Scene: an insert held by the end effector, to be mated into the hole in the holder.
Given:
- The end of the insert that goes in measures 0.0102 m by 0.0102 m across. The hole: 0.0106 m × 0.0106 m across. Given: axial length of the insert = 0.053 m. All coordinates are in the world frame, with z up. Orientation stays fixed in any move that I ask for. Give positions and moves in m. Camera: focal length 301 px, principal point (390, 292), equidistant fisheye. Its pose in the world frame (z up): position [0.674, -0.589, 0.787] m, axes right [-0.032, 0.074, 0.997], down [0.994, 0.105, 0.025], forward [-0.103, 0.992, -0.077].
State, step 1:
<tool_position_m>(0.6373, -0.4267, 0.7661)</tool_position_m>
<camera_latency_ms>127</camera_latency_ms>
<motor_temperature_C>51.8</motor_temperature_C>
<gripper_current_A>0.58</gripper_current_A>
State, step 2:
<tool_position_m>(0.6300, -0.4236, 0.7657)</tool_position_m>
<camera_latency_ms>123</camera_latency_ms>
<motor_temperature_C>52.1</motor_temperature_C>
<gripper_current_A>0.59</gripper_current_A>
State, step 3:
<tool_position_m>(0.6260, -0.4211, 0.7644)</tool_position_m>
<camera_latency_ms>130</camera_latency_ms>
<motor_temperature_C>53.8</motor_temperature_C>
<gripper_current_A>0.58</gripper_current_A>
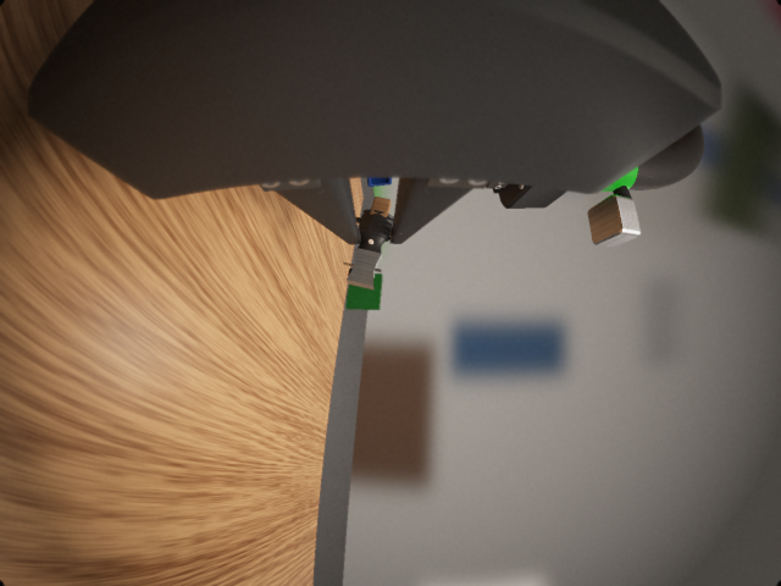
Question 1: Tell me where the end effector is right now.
(0.6260, -0.4211, 0.7644)
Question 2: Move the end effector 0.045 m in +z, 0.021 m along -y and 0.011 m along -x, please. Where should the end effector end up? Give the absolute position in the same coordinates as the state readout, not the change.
(0.6150, -0.4421, 0.8094)
